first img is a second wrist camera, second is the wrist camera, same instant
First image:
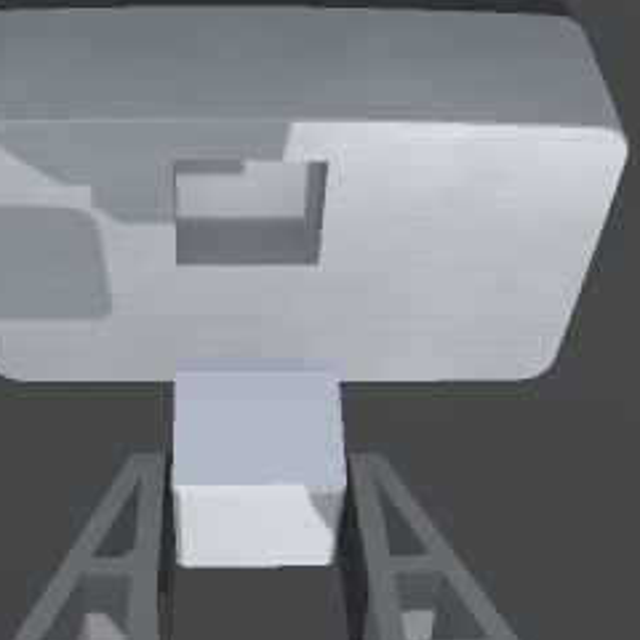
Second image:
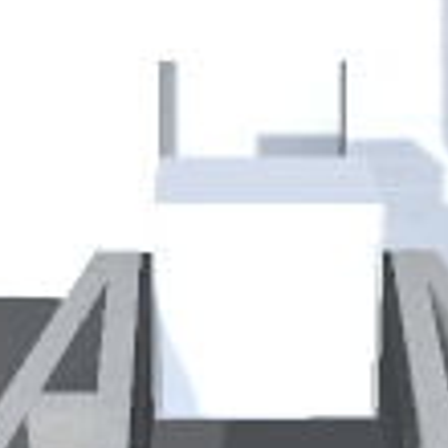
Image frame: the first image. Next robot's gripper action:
It's lined up and straight, so guide it straight in.
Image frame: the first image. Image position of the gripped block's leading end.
[254, 411]
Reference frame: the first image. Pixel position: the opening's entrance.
[249, 215]
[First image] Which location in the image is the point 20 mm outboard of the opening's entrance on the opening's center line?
[251, 305]
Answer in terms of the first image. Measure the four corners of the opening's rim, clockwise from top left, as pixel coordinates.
[172, 160], [328, 161], [318, 265], [176, 265]
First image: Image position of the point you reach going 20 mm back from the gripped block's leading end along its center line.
[257, 531]
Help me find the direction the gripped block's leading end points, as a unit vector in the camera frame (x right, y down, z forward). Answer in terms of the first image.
[0.00, -0.76, 0.65]
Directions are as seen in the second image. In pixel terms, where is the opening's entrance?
[252, 152]
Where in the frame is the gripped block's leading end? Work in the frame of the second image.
[261, 252]
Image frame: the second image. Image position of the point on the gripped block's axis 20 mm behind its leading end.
[267, 318]
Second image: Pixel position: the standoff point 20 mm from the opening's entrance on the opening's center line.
[256, 195]
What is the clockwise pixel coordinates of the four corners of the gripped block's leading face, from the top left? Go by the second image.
[166, 162], [356, 161], [352, 338], [168, 339]
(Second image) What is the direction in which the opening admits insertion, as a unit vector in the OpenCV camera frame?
[0.00, -0.18, 0.98]
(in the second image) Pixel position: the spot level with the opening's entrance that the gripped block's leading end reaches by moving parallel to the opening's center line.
[251, 155]
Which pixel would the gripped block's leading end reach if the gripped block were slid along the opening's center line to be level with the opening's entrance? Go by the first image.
[249, 214]
